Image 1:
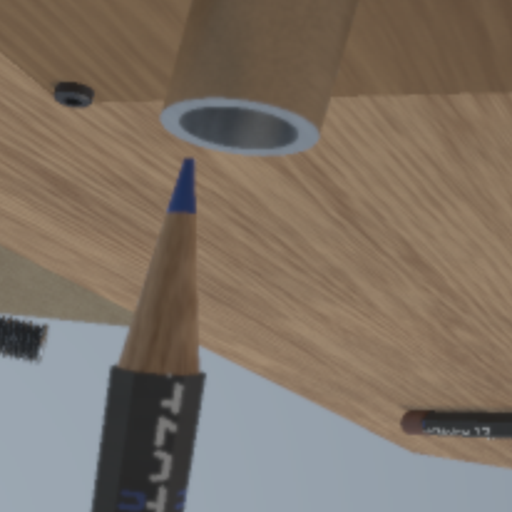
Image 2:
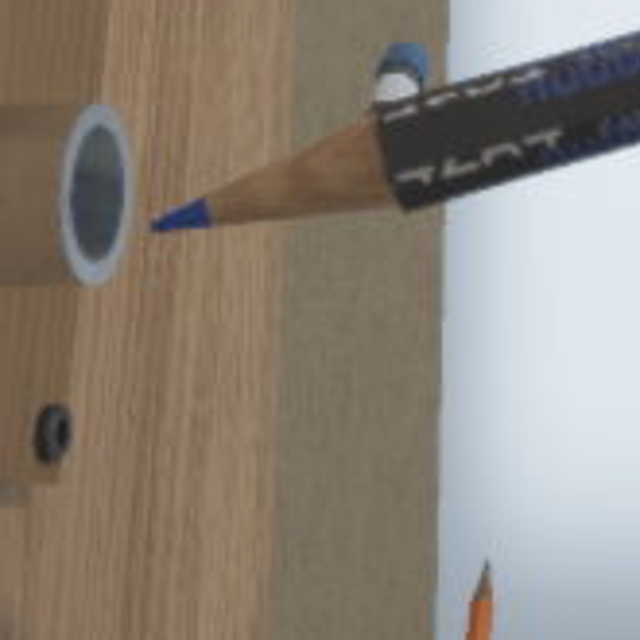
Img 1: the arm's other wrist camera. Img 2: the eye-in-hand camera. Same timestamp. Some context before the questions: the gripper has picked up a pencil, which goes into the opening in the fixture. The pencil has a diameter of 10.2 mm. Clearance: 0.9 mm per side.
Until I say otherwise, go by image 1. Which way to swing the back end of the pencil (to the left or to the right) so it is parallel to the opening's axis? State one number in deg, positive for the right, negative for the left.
-7
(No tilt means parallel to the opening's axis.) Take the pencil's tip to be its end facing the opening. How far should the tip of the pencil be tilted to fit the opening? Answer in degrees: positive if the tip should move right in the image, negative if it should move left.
+7°
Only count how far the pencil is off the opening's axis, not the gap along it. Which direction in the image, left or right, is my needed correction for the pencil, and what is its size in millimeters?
Right, 4 mm
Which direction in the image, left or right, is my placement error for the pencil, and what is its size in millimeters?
Left, 4 mm
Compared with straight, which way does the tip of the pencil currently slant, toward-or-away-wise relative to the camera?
Toward the camera
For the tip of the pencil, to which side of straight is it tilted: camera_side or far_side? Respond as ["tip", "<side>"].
["tip", "camera_side"]
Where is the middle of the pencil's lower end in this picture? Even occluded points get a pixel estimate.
(189, 158)
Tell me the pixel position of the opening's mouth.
(237, 128)
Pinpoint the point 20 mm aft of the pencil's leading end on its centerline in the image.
(160, 353)
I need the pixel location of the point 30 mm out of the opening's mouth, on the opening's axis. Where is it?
(157, 414)
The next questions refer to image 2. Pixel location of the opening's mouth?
(98, 193)
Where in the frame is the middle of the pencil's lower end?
(152, 227)
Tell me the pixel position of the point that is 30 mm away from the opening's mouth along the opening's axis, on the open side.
(442, 187)
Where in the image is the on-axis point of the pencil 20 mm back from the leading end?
(373, 163)
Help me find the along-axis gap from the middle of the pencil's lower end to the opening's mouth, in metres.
0.004
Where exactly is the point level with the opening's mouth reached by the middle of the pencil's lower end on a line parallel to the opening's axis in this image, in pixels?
(108, 228)
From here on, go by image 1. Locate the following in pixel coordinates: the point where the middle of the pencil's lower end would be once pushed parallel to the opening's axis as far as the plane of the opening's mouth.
(199, 119)
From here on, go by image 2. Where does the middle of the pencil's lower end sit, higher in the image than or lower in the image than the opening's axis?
Lower
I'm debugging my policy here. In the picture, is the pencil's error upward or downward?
Downward
